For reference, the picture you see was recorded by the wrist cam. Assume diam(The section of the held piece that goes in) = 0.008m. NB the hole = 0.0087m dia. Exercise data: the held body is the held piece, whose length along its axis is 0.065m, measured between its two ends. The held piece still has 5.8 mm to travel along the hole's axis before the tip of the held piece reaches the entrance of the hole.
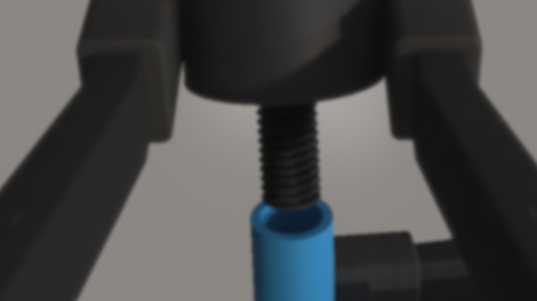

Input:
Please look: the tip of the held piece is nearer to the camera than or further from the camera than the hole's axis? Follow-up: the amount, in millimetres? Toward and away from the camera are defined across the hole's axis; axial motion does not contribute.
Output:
nearer, 5 mm
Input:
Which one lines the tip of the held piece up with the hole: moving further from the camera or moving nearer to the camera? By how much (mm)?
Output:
further, 5 mm
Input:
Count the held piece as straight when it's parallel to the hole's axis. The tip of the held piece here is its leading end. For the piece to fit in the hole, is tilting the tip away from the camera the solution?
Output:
Yes
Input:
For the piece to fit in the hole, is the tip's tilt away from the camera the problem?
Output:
No
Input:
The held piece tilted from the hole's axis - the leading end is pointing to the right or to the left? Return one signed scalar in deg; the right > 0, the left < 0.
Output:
+1.4
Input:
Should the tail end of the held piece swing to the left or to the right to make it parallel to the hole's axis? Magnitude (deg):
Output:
right, 1.4°
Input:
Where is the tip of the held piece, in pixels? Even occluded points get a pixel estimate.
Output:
(291, 199)
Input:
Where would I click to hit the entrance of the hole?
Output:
(291, 216)
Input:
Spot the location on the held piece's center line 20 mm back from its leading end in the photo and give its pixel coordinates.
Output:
(283, 51)
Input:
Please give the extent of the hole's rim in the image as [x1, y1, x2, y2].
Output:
[259, 198, 323, 234]
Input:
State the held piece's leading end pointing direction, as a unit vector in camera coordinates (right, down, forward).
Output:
[0.05, 0.97, 0.24]
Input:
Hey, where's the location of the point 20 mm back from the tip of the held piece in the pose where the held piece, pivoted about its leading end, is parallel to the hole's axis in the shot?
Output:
(287, 63)
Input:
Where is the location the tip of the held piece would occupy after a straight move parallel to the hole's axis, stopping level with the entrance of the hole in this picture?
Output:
(292, 236)
